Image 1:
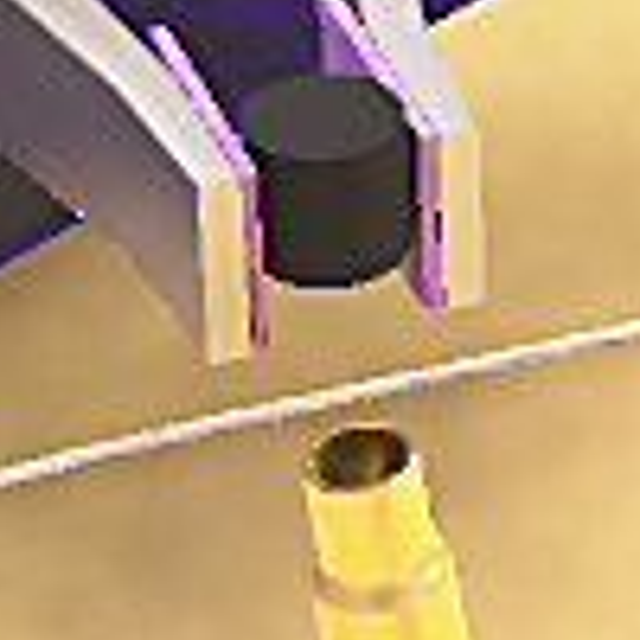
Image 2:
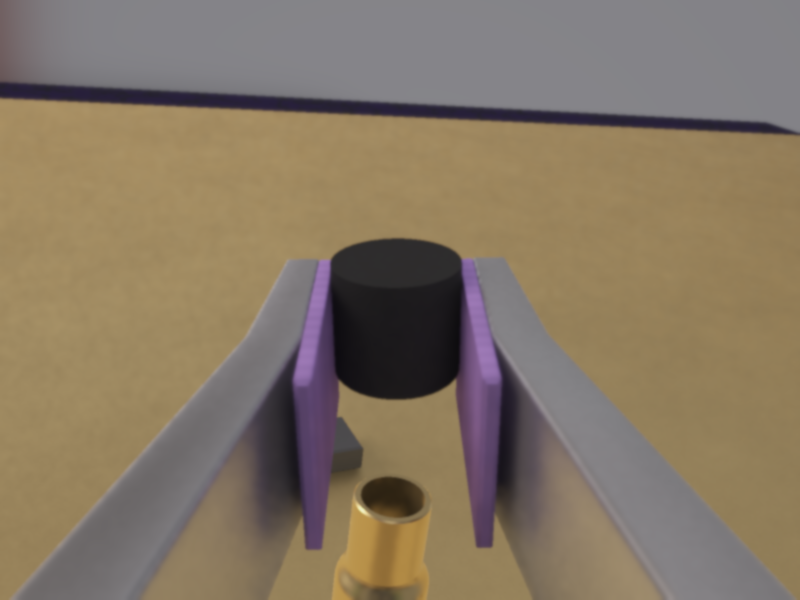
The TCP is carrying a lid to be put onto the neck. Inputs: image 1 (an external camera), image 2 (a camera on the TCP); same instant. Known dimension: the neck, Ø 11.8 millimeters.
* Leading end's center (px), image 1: (329,246)
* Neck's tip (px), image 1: (358,457)
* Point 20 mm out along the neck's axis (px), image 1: (327,301)
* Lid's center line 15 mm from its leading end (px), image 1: (322,118)
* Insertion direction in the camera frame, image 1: [0.06, 0.85, 0.53]
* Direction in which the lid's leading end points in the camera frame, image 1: [-0.04, 0.88, 0.47]
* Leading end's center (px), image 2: (397,368)
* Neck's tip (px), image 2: (393,496)
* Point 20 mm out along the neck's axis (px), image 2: (409,379)
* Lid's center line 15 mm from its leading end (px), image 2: (396,263)
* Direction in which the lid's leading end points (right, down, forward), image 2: [0.01, 0.91, 0.42]
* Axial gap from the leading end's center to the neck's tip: 23.7 mm
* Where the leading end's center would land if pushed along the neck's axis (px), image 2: (378,511)
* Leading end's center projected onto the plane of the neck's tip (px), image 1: (366,430)

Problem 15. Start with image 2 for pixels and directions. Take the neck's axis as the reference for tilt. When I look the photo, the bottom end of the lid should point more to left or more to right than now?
left

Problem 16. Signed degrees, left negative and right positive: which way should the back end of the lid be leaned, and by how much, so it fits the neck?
+7°

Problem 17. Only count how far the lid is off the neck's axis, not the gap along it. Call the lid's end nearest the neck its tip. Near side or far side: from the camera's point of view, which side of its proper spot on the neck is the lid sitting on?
Near side

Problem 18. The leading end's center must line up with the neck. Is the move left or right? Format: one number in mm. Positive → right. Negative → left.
1.8

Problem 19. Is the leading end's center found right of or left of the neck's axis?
Left

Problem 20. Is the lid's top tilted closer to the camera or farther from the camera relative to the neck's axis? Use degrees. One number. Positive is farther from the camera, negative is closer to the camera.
-1

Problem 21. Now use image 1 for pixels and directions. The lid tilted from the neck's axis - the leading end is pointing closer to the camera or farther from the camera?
Closer
